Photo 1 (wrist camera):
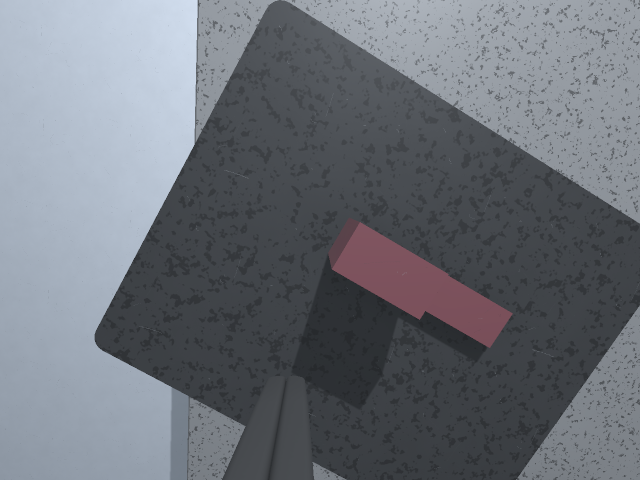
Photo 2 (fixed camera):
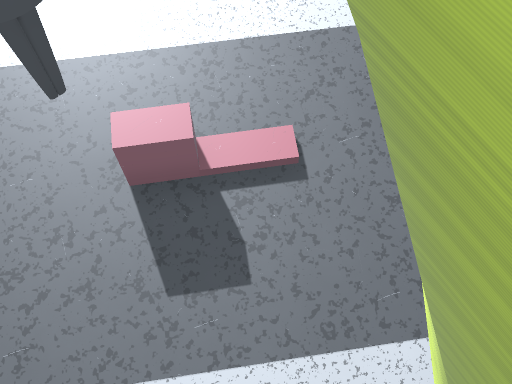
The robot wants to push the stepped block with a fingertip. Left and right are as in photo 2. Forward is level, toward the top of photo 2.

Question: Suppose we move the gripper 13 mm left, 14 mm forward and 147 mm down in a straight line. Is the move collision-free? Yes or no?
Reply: Yes
